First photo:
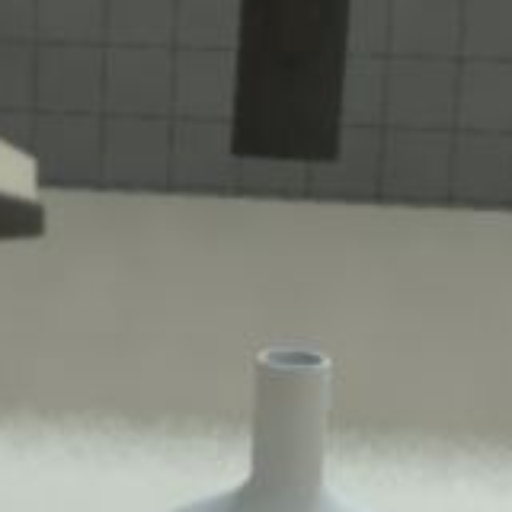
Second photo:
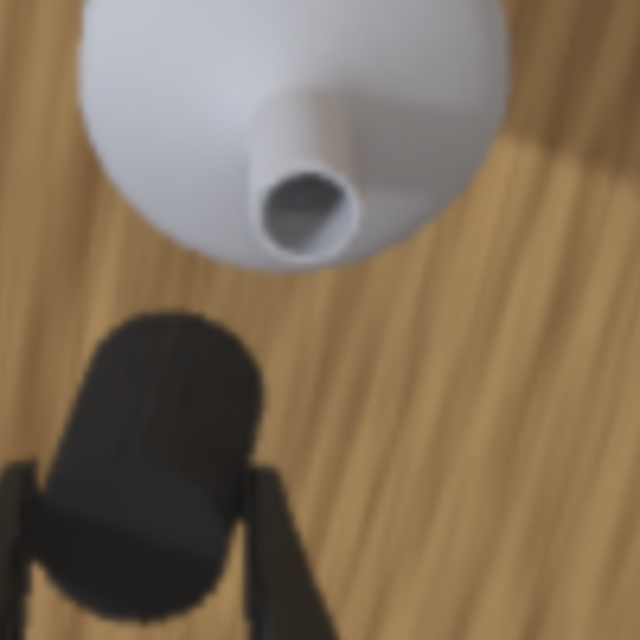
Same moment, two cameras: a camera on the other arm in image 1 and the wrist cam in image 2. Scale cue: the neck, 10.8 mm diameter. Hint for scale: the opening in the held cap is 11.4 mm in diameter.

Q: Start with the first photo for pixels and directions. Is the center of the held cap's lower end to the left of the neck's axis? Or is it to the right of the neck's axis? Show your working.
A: Leading end at [283, 158], neck at [293, 358]
Gap along the axis ≈ 27.4 mm
Pushed straight on, it lands at [274, 335]
Its miss has a component of 19.4 px to the left
Scale that way ≈ 6.7 px/mm
Offset = 19.4 / 6.7 = 2.9 mm
=> left

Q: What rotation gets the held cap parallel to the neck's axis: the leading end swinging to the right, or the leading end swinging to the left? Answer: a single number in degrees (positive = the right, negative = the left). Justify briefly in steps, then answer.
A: Leading end at [283, 158]
10 mm back along its center line: [288, 90]
If it were straight, that would be at [287, 91]
The difference has a component of 1.5 px to the right
At about 6.78 px/mm, that's 1.5 / 6.78 = 0.2 mm
Its tail end leans asin(0.2 / 10) = 1° that way, so its leading end points to the left
=> 1

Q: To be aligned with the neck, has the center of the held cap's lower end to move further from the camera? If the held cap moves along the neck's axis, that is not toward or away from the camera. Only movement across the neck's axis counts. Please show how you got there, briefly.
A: The first photo: leading end at [283, 158], neck at [293, 358]
The second photo: leading end at [175, 390], neck at [306, 214]
Let g be the gap along the axis, d the offset away from the first photo's camera, and s the offset to the right in the first photo
s ≈ -2.9 mm
In the first photo it looks 29.8 mm out along the axis: 0.96 g + 0.27 d = 29.8
In the second photo it looks -12.8 mm across the axis (right is positive): -1.0 d + 0.07 s = -12.8
Solving: g = 27.5 mm, d = 12.6 mm
=> no

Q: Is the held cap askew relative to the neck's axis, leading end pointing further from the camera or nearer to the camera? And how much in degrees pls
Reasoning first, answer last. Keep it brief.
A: If it were straight, the held cap would be seen about 80° from end-on
It's seen about 88° from end-on
Its tail end leans 88 - 80 = 8° further from the camera, so its leading end points nearer to the camera
=> nearer, 8°
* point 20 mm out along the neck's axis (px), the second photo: [315, 315]
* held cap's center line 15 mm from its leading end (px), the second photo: [148, 479]
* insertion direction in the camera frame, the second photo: [0.00, -0.56, 0.83]
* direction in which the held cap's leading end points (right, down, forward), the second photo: [0.15, -0.54, 0.83]
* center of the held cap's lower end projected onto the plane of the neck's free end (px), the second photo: [177, 245]
